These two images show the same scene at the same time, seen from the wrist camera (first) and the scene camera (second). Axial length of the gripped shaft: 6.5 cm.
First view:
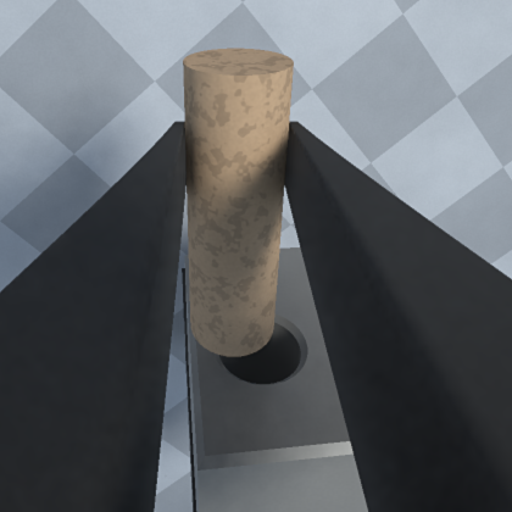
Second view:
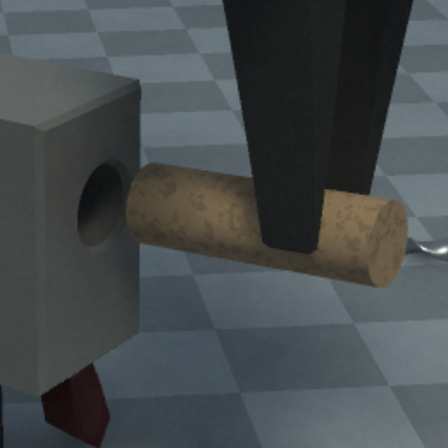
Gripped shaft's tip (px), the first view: [232, 321]
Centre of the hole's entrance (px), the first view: [259, 344]
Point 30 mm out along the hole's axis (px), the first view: [263, 244]
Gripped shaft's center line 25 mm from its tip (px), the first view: [233, 237]
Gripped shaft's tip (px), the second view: [148, 203]
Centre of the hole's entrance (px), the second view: [104, 206]
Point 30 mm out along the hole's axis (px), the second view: [208, 231]
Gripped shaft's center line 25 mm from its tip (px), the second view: [235, 218]
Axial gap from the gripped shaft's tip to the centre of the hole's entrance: 8 mm
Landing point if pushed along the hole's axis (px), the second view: [120, 196]
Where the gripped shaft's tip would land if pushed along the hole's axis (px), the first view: [231, 347]

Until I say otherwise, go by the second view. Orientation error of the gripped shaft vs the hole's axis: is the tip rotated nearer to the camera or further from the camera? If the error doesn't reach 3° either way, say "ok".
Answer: ok

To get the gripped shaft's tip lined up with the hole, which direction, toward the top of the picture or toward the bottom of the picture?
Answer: Down

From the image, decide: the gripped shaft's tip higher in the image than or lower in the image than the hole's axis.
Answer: Higher

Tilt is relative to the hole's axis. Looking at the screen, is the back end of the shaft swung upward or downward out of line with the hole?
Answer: upward

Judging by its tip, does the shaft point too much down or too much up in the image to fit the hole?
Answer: down

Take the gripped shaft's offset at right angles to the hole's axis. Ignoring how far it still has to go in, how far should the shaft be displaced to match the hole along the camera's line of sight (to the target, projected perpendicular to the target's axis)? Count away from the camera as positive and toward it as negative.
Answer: -6 mm

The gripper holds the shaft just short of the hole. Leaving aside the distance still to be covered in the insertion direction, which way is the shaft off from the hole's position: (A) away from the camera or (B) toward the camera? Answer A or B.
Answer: A

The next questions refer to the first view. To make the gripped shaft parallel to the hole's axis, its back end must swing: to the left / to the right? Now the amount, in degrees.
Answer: 1° left

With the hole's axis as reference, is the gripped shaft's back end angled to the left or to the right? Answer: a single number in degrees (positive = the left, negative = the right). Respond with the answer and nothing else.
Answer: -1
